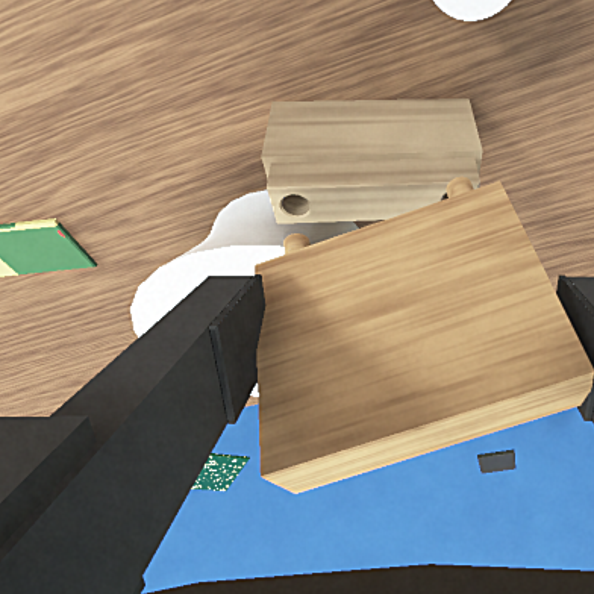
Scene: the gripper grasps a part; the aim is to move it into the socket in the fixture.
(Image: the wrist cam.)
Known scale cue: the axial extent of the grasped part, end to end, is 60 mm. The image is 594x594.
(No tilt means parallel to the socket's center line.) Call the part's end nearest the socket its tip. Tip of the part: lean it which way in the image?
Right
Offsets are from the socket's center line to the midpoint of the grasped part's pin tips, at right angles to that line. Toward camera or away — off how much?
4.6 mm toward the camera.
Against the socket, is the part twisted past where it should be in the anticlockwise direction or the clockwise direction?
anticlockwise
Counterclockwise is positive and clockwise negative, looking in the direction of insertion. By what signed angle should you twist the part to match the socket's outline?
-15°
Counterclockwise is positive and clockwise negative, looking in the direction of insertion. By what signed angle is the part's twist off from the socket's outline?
+15°
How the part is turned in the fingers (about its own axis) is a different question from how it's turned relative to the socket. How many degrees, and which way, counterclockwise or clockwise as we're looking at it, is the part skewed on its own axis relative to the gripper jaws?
15 degrees counterclockwise
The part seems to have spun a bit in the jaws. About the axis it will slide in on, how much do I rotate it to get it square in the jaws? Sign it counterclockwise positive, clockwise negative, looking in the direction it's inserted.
-15°
